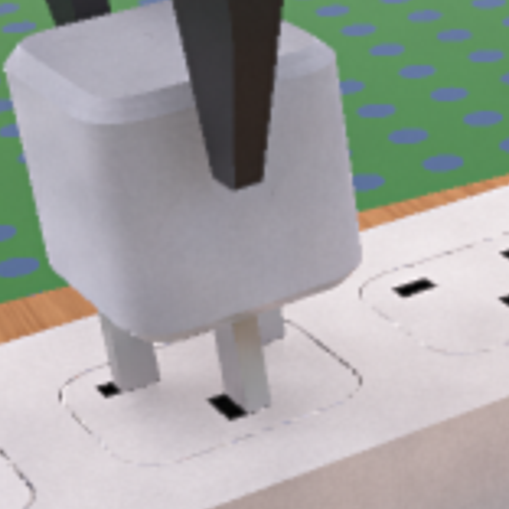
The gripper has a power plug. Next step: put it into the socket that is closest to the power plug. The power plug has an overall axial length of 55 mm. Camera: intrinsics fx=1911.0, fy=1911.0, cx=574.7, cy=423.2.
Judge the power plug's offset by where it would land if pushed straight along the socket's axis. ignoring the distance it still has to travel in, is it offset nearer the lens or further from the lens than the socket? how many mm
nearer the lens, 2.9 mm

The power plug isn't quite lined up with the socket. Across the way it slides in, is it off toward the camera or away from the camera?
toward

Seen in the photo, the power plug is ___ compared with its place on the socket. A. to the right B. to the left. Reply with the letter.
A
